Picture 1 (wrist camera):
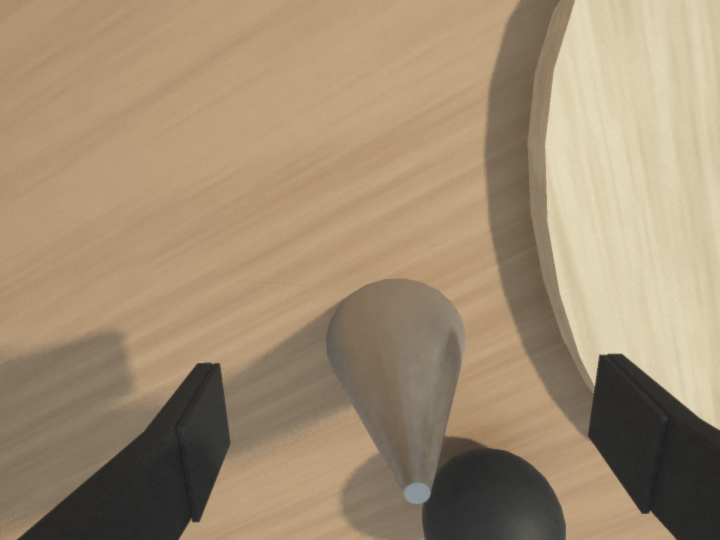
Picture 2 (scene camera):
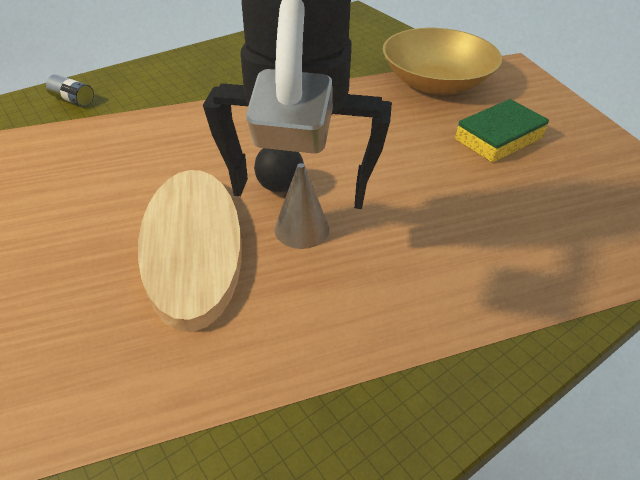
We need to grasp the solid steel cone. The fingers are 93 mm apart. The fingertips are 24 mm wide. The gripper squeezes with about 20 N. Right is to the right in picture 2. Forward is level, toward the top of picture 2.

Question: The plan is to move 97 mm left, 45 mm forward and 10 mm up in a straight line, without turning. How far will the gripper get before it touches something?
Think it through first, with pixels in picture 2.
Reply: Path of the gripper's tip: [299, 193] to [189, 150]
Height above the table: 50 mm to 60 mm
After 40 mm, a finger hits the solid steel cone at [310, 183].
Answer: About 40 mm
